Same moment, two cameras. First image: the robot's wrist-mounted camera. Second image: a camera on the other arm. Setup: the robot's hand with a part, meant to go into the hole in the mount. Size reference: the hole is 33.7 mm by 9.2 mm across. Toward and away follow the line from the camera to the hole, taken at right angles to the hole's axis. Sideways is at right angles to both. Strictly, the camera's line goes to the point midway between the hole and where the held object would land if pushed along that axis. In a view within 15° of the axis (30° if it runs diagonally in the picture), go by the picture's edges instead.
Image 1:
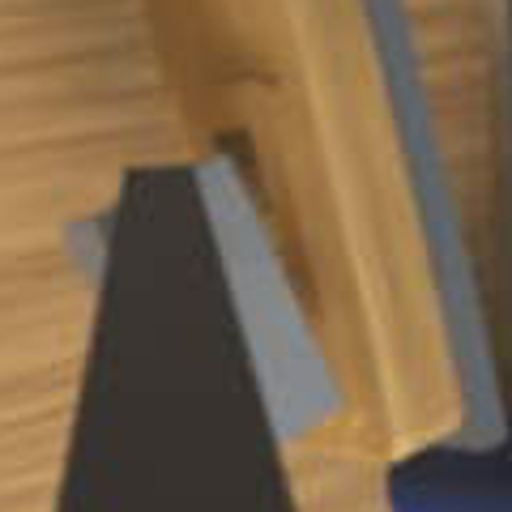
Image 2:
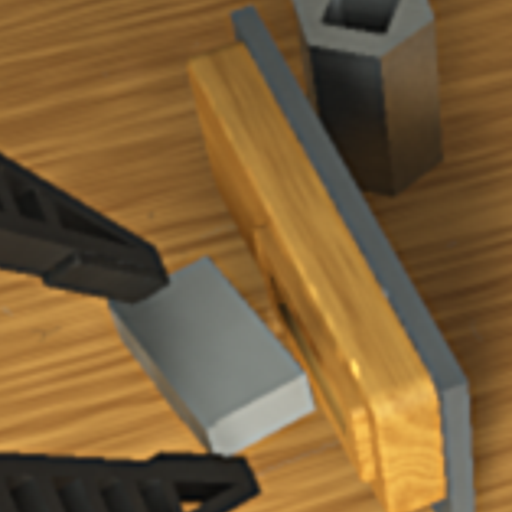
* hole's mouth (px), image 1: (262, 257)
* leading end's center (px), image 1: (268, 282)
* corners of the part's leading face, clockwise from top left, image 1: (191, 162), (227, 152), (346, 403), (305, 402)
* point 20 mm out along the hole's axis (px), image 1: (129, 309)
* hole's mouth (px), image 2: (308, 355)
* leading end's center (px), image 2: (261, 330)
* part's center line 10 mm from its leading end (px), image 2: (209, 358)
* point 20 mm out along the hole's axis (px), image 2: (199, 396)
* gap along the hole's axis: 7.2 mm
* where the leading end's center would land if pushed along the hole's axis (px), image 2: (301, 316)
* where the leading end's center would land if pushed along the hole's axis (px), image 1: (315, 263)
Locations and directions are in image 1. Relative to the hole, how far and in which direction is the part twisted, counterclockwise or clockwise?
It's twisted 5° counterclockwise.
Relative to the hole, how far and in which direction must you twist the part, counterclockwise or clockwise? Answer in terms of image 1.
Twist it 5° clockwise.
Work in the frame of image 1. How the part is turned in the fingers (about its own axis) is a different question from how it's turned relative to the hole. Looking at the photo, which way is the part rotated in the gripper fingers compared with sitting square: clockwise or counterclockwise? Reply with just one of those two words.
counterclockwise
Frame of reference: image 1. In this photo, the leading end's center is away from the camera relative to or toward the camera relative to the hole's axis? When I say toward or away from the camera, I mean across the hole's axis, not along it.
toward
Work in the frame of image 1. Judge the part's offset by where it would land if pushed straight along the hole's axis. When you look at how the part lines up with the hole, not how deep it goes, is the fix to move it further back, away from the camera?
Yes
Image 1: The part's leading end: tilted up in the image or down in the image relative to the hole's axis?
up
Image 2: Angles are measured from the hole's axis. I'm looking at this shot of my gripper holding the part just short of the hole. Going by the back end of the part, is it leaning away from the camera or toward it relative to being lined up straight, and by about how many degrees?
Toward the camera, 6°
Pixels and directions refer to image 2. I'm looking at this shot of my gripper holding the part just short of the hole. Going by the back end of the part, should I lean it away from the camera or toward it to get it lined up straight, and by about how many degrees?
Away from the camera, 6°
